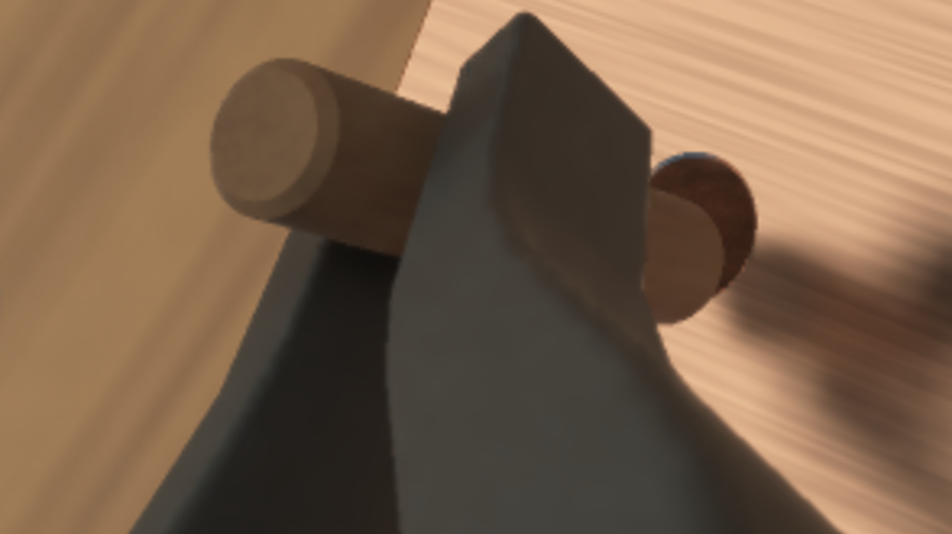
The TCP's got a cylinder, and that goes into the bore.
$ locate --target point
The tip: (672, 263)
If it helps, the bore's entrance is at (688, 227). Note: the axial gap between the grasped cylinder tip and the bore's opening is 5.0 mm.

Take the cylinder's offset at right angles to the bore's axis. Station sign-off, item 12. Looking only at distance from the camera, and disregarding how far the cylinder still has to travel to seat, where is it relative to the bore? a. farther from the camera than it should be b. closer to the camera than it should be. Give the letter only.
b

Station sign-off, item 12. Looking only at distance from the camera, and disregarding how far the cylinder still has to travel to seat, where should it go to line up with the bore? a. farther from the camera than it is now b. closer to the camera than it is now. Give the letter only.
a

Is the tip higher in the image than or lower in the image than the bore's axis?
Lower

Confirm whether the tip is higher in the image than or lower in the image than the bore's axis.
Lower

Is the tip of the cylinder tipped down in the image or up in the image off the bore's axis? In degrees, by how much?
0.0 degrees
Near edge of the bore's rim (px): (749, 247)
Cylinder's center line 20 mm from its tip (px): (445, 192)
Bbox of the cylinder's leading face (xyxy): [628, 212, 718, 314]
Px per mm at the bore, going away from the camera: 16.5
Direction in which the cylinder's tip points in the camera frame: [0.51, 0.27, 0.82]
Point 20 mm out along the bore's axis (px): (476, 155)
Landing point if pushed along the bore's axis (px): (720, 278)
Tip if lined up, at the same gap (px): (640, 211)
